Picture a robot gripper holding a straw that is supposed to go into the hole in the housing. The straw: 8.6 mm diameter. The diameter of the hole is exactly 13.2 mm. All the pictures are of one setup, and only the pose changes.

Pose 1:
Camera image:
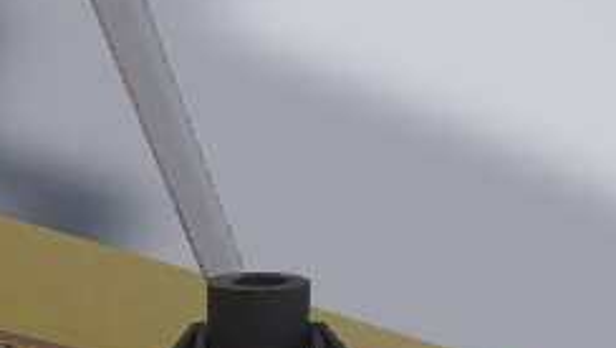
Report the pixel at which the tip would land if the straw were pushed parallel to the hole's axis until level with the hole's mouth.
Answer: (224, 293)

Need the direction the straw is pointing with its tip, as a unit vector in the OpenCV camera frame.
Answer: [0.25, 0.65, 0.72]

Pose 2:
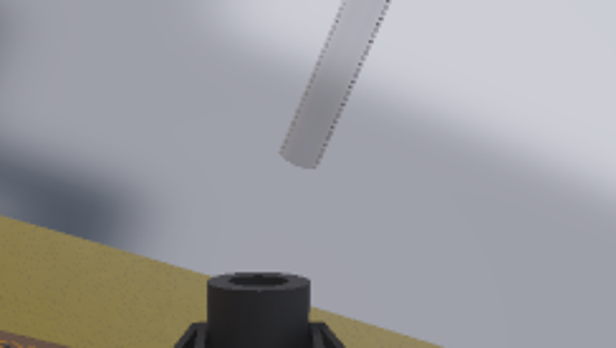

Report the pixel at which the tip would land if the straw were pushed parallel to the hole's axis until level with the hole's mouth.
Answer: (297, 284)

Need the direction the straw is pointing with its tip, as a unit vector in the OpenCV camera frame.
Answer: [-0.34, 0.76, 0.56]

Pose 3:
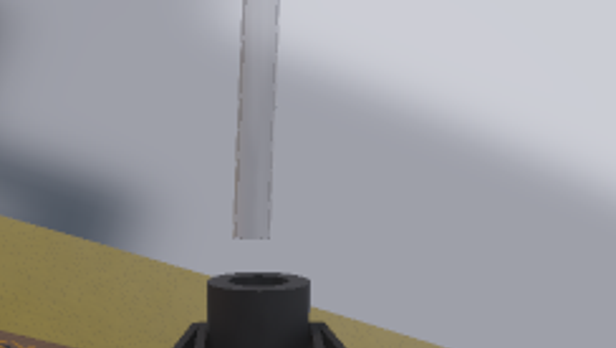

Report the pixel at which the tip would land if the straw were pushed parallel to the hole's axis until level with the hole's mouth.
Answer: (251, 270)

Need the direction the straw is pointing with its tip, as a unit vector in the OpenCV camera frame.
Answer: [-0.04, 0.98, 0.22]

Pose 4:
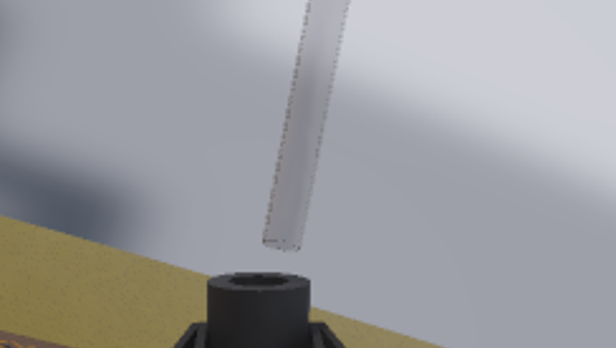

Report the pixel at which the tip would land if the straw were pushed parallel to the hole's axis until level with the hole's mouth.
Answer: (281, 278)

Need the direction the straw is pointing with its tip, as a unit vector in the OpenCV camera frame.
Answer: [-0.18, 0.91, 0.37]

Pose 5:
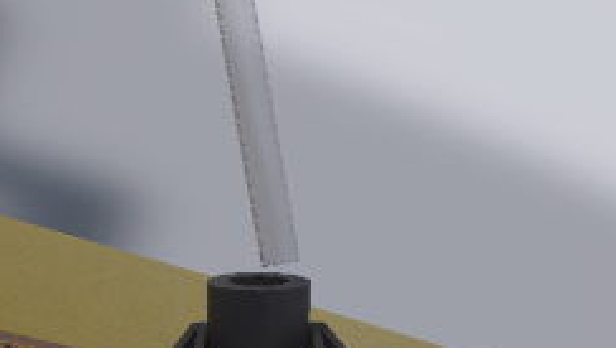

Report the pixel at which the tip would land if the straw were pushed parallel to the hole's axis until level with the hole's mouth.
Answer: (280, 280)

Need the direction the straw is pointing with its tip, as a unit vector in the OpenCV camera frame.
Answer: [0.17, 0.97, 0.19]
